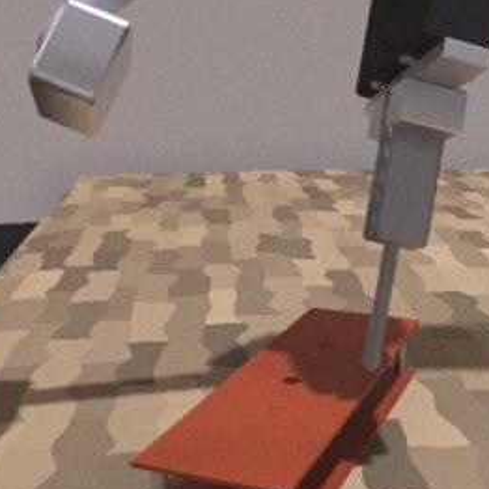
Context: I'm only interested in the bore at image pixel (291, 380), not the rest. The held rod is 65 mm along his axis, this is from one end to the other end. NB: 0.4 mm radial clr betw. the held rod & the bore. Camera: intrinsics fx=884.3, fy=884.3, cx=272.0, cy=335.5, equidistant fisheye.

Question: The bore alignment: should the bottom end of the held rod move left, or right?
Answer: left
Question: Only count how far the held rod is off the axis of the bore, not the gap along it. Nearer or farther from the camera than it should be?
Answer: farther
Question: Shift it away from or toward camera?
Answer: Toward
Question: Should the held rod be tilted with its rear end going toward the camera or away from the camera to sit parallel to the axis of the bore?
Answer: toward
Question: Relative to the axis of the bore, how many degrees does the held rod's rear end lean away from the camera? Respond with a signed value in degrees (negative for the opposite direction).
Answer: 19
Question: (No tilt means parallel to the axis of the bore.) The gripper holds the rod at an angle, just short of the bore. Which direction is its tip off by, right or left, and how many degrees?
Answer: Left, 10 degrees
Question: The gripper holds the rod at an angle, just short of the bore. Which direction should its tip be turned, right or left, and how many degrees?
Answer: Right, 10 degrees
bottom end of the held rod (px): (369, 371)
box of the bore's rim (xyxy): [281, 376, 301, 384]
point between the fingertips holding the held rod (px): (393, 244)
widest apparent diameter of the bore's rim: 19 px
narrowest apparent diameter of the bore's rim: 7 px
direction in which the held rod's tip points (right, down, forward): [-0.18, 0.98, 0.01]
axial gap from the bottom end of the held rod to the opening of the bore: 1.7 mm
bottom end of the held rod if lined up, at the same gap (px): (291, 375)
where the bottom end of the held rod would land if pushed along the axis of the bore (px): (369, 376)
